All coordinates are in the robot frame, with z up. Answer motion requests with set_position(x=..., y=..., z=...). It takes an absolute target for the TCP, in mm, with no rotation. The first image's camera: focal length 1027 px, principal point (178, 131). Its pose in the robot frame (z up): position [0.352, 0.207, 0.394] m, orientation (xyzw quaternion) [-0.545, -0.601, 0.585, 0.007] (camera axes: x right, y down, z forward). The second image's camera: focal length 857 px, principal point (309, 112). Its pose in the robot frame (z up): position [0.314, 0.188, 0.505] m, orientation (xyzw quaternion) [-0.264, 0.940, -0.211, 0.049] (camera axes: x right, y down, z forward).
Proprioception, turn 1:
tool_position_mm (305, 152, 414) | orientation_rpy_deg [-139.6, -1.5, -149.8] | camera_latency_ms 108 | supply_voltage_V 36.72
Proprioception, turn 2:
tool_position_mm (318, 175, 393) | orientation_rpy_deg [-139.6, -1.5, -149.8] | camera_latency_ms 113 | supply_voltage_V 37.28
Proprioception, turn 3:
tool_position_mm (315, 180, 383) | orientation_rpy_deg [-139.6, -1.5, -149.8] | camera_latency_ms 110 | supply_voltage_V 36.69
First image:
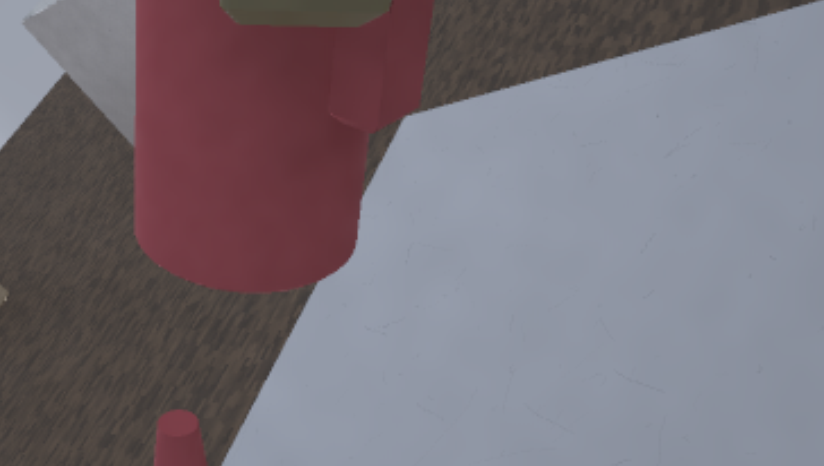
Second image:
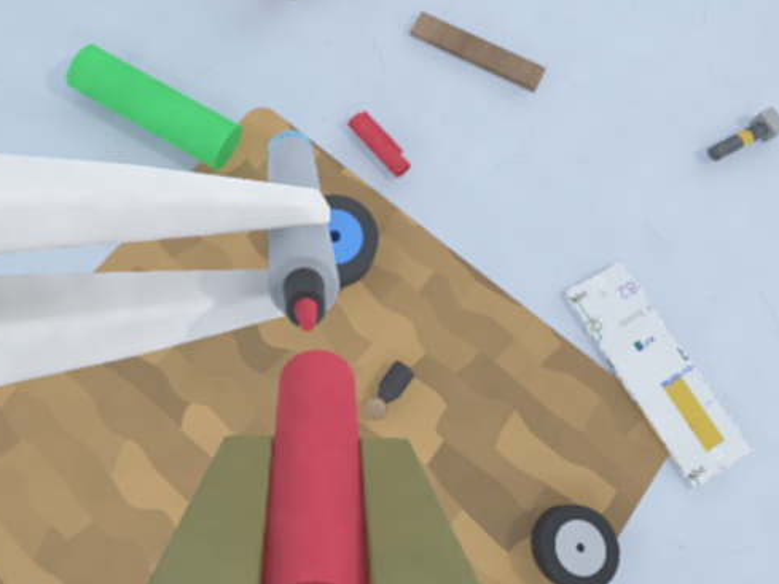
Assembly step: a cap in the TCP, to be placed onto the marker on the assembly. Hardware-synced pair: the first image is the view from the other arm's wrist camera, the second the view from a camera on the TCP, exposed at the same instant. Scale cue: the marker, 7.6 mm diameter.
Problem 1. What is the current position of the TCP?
(315, 180, 383)
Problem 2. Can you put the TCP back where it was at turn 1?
set_position(x=305, y=152, z=414)
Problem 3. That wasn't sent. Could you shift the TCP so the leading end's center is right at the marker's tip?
set_position(x=321, y=172, z=376)
